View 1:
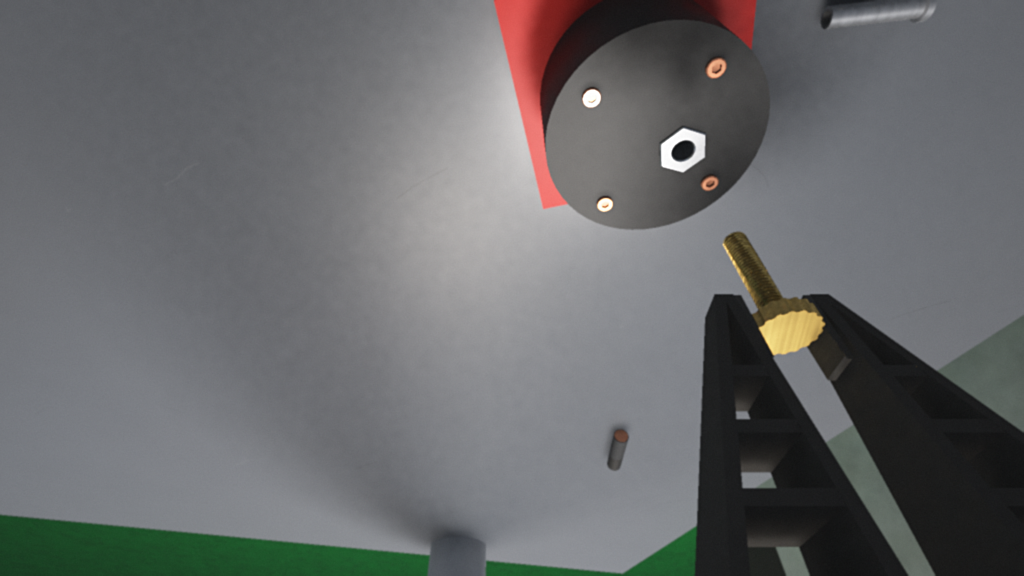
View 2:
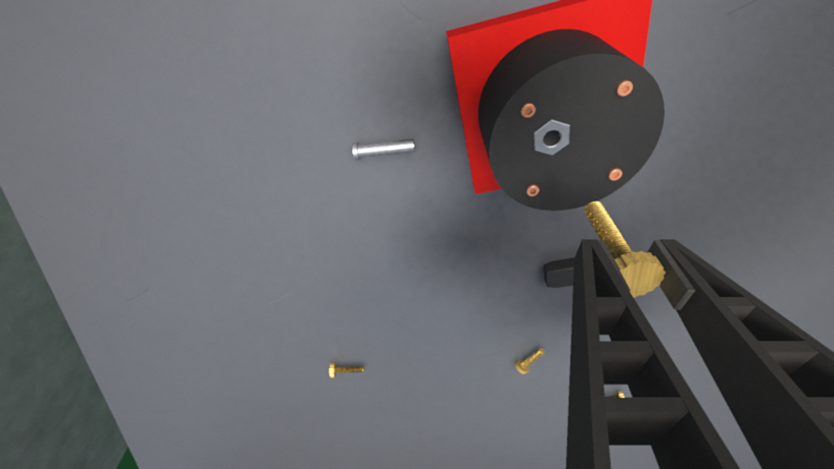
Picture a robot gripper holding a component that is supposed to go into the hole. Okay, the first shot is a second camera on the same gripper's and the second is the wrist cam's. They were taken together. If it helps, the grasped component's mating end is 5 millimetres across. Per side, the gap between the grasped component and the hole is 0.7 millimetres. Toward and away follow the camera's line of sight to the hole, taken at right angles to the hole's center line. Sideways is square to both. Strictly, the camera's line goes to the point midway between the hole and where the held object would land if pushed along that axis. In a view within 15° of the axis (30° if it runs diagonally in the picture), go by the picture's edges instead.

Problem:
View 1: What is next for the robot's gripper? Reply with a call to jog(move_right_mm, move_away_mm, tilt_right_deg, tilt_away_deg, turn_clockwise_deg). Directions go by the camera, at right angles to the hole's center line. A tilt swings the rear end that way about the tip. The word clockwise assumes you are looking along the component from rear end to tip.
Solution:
jog(-0.2, 0.3, 0, 0, 0)
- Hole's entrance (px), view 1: [683, 151]
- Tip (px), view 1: [734, 239]
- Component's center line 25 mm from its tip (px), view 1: [782, 323]
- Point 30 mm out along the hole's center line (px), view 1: [716, 210]
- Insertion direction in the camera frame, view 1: [0.00, -0.69, 0.72]
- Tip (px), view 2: [593, 208]
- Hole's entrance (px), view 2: [552, 138]
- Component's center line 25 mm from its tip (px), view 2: [631, 272]
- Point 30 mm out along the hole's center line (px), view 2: [579, 183]
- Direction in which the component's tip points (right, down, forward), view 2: [0.00, -0.65, 0.76]
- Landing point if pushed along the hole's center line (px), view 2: [552, 139]
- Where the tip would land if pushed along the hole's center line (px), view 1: [683, 150]
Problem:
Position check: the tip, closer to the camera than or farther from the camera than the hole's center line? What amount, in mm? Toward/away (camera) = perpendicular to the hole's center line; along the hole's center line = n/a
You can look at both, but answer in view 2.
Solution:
Farther, 0.3 mm
